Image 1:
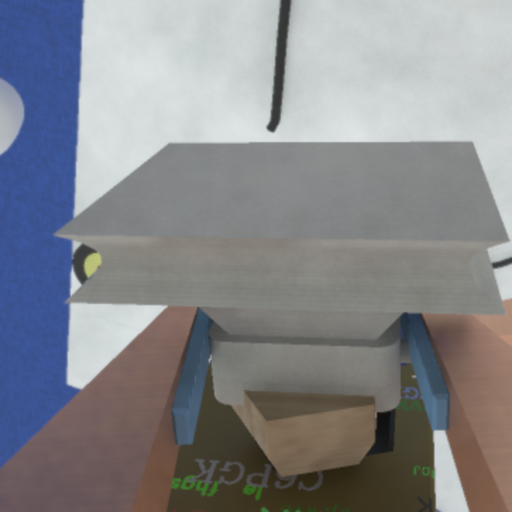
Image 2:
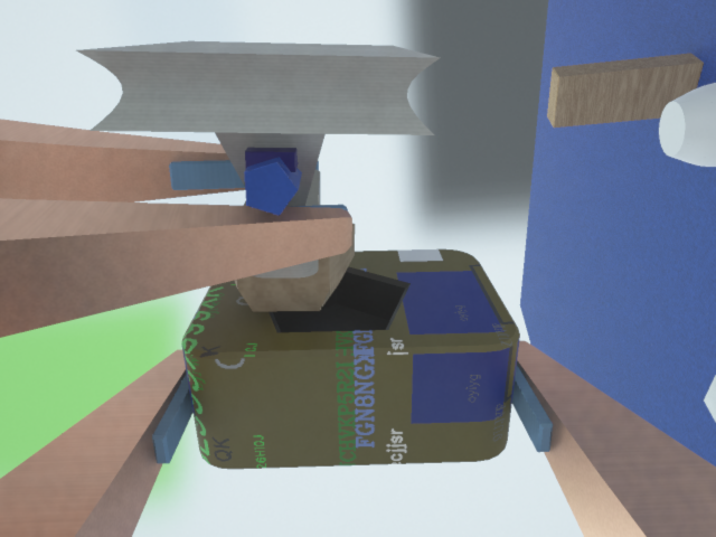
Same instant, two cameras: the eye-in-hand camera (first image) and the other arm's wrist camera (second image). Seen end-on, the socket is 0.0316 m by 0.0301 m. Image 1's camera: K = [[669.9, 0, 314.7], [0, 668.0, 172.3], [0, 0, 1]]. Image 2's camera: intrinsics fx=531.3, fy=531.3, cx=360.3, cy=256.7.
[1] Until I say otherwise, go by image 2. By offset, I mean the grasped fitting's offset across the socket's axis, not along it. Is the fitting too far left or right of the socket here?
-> left

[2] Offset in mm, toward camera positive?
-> -1.1 mm

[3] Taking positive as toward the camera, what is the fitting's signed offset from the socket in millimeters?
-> -1.1 mm

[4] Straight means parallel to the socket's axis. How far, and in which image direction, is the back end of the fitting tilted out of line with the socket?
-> 2.0° to the right

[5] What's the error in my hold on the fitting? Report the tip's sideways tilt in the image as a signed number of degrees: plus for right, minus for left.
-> -2.0°
